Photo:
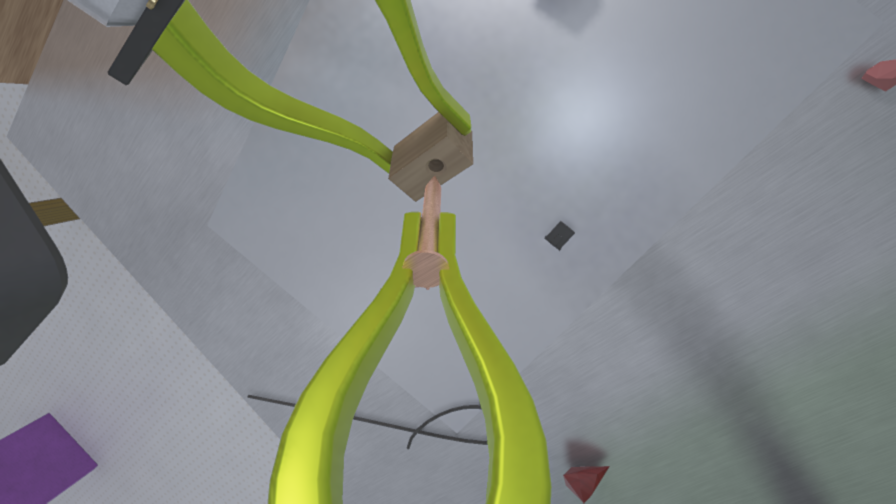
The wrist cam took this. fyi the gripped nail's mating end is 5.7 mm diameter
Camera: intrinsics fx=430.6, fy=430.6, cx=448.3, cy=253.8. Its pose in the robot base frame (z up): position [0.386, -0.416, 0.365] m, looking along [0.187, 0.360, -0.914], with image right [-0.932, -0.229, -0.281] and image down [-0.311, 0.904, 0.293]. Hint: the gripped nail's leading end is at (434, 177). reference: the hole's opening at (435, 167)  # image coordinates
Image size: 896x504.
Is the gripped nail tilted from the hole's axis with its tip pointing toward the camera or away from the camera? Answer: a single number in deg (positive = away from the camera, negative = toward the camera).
9.6

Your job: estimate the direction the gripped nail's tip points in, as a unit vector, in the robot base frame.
[0.32, -0.29, -0.90]

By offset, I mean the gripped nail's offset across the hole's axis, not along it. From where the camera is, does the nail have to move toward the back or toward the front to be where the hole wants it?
back

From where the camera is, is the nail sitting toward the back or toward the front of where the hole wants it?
front

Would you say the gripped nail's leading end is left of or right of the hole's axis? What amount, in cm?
0.0 cm

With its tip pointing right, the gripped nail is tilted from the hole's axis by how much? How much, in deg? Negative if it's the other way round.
0.8

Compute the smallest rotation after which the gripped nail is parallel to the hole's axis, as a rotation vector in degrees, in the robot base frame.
[-9, -2, -3]

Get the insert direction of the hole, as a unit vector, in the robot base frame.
[0.34, -0.44, -0.83]

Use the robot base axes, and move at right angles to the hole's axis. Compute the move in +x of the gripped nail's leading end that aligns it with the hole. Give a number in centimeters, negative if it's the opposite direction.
0.0

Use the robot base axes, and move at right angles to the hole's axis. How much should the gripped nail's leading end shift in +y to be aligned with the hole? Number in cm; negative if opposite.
0.4
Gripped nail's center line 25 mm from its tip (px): (430, 215)
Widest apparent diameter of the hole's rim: 16 px
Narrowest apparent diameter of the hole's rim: 13 px
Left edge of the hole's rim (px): (428, 166)
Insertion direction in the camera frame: [0.02, -0.75, 0.66]
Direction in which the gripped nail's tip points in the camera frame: [0.02, -0.63, 0.78]
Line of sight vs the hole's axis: 37.3°
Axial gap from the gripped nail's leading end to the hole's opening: 1.1 cm
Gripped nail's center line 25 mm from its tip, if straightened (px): (431, 226)
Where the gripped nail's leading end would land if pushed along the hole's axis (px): (435, 158)
